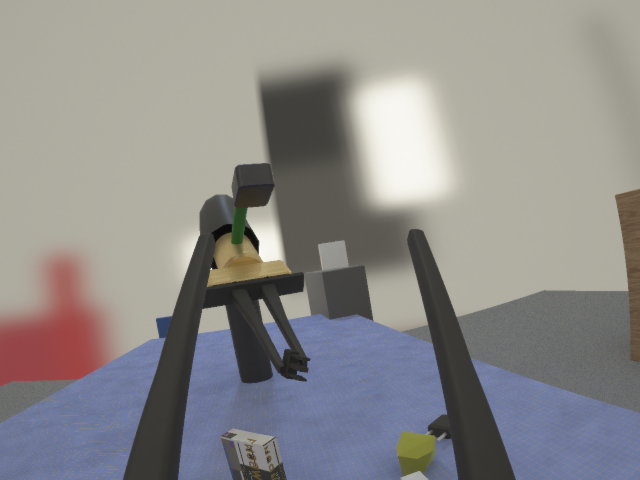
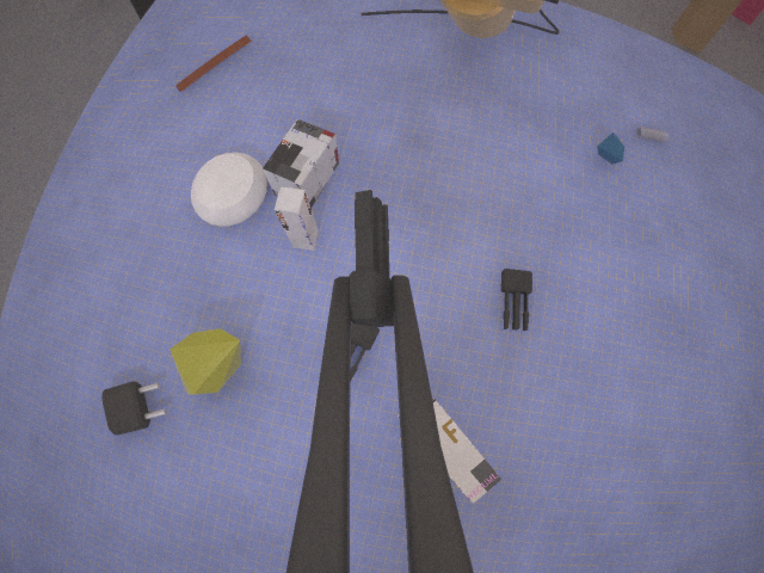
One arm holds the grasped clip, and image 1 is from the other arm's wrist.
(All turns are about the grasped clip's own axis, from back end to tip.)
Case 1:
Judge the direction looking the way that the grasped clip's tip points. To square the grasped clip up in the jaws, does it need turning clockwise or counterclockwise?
Clockwise
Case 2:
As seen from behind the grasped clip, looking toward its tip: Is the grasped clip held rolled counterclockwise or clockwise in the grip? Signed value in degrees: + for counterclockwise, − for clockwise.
21.7
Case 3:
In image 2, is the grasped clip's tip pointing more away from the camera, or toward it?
Away
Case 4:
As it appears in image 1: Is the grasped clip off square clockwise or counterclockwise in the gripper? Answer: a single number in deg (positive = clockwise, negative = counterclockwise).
21.7
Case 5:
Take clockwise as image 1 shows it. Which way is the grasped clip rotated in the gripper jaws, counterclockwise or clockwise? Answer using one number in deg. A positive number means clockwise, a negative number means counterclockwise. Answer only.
21.7
